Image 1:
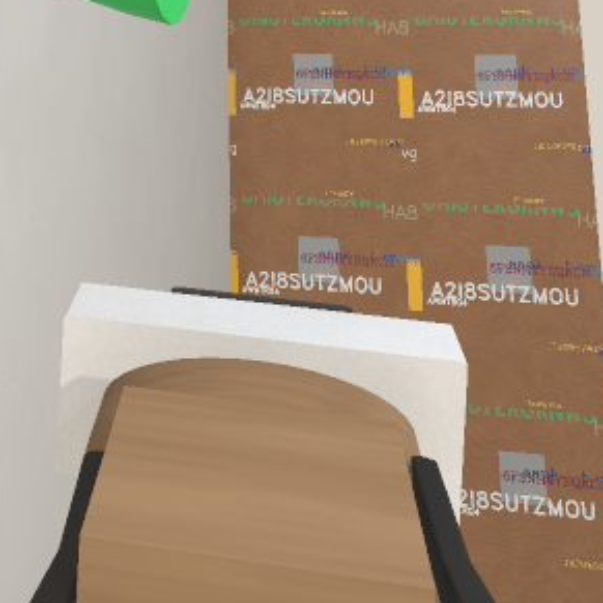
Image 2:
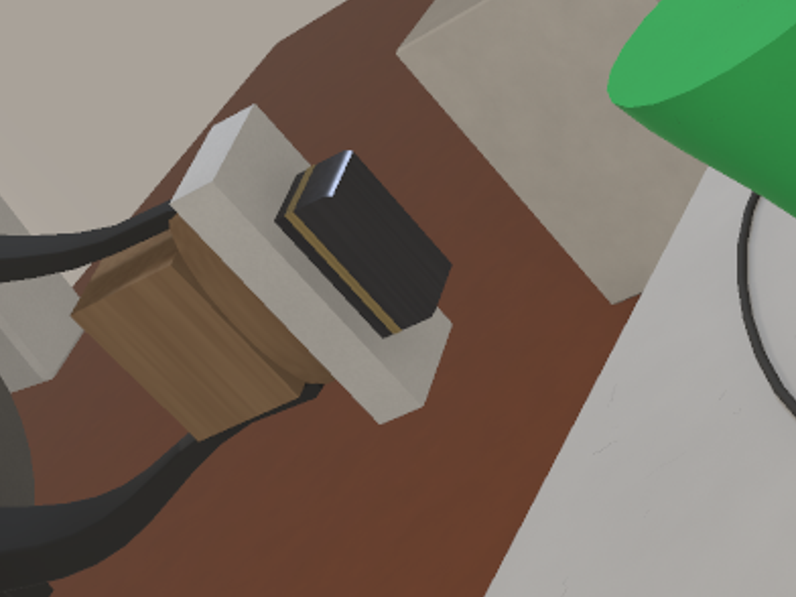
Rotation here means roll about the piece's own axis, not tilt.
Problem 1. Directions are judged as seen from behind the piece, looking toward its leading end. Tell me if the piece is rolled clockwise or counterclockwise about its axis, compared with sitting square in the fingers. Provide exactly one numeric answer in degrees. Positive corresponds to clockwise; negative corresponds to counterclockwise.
5
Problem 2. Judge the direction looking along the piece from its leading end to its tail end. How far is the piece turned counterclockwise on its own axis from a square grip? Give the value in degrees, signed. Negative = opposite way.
5
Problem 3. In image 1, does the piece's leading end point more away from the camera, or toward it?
Away
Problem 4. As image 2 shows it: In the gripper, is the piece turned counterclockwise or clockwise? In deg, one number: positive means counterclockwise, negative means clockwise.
5
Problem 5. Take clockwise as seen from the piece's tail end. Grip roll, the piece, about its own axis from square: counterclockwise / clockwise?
Clockwise
